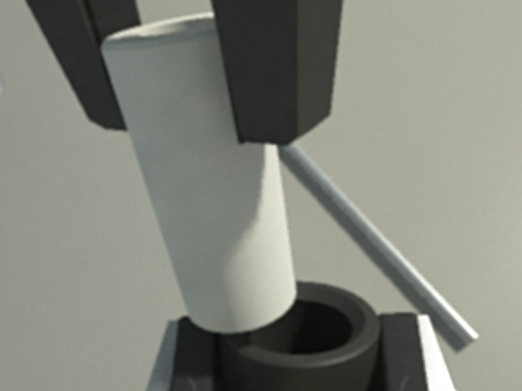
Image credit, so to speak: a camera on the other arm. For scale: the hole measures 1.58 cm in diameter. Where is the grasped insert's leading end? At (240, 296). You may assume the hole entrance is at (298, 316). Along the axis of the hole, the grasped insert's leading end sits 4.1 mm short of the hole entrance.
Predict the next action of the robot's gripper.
Swing the grasped insert's tail end 7° right and 7° to the far side, pivoting on its leading end. Move the grasped insert 8.1 mm right and 1.2 mm to the far side. Then guide it straight in.
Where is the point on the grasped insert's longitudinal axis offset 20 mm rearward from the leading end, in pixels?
(207, 150)
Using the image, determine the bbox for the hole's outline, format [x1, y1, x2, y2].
[244, 290, 353, 347]
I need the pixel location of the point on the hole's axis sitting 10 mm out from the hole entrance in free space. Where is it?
(299, 252)
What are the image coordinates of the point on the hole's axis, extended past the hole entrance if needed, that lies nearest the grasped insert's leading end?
(299, 291)
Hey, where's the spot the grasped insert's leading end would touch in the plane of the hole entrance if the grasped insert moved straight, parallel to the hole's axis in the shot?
(242, 322)
